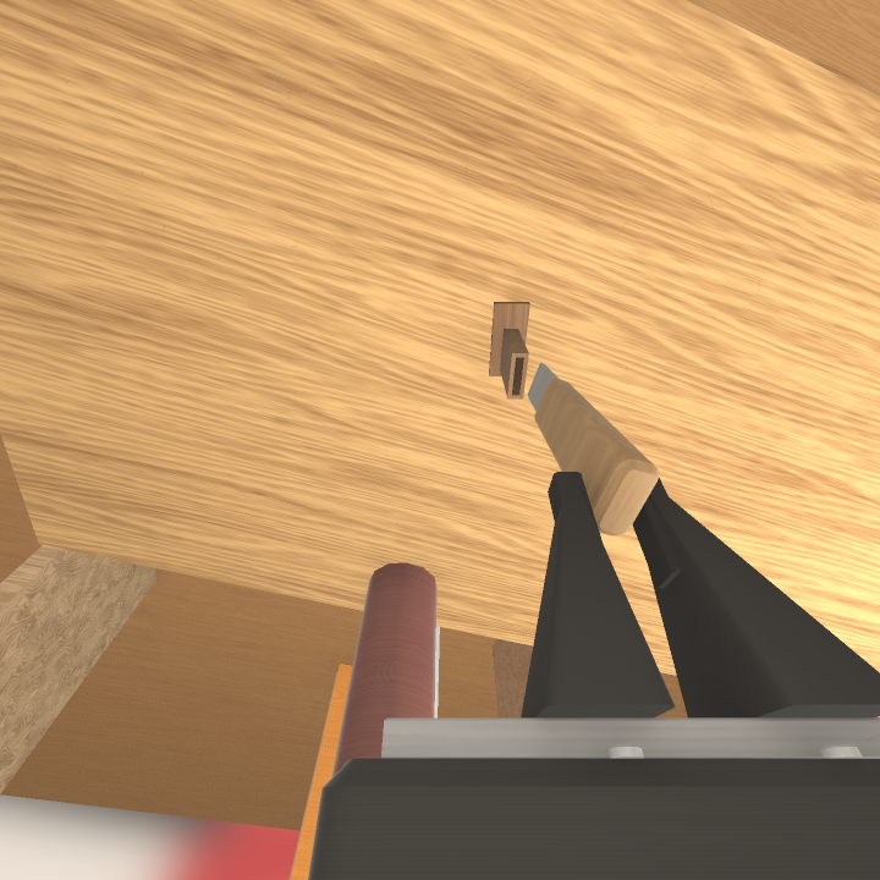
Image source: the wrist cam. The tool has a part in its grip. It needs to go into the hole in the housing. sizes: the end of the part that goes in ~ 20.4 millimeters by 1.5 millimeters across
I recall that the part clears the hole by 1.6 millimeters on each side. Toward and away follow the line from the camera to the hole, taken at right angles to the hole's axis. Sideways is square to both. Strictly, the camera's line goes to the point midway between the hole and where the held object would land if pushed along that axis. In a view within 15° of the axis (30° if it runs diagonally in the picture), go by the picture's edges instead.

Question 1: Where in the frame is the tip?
(534, 378)

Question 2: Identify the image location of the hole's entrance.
(517, 376)

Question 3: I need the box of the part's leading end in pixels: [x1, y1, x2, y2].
[527, 362, 541, 394]

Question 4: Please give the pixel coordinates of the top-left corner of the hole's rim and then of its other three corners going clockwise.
(515, 357), (524, 357), (519, 395), (511, 395)

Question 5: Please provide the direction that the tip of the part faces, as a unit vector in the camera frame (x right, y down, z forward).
[0.05, -0.37, 0.93]

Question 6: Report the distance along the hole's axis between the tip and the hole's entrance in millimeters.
2 mm

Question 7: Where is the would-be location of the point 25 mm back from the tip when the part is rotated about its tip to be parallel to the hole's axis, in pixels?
(542, 399)

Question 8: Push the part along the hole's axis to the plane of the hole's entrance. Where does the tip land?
(533, 377)

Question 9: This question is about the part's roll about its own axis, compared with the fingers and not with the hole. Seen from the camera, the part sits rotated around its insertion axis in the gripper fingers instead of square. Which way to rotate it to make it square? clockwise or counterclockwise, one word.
counterclockwise

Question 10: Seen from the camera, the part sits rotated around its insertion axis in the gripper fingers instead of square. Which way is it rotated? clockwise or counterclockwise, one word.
clockwise

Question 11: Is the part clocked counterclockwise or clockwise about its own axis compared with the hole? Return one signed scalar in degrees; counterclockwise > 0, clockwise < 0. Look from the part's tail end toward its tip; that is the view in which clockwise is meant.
-16

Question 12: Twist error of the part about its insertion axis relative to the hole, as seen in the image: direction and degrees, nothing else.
clockwise 16°

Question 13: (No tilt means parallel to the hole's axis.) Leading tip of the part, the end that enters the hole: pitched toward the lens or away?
Away

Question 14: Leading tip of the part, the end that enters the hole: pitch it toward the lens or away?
Toward the lens

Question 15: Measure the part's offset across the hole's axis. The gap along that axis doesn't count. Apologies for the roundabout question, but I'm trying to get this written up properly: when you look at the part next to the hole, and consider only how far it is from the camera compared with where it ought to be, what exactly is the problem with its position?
It's too far from the camera

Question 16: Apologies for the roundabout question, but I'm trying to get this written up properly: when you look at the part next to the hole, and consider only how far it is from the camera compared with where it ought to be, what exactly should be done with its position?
Move it closer to the camera

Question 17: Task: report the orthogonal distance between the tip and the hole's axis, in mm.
9

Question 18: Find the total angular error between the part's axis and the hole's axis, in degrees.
12
